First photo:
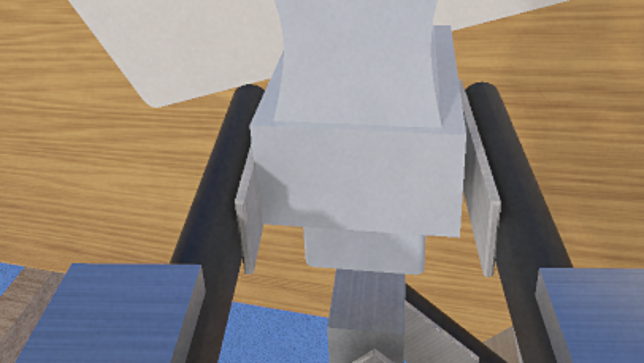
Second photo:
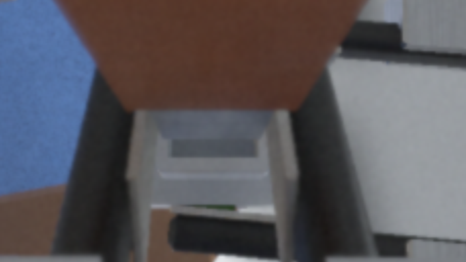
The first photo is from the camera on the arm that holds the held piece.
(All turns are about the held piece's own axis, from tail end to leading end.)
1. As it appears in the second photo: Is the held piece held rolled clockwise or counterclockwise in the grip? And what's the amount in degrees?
counterclockwise, 5°

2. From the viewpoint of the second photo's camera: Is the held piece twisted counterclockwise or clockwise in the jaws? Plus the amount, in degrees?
counterclockwise, 5°

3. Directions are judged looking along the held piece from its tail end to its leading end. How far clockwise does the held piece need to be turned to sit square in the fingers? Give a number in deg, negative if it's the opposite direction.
-5
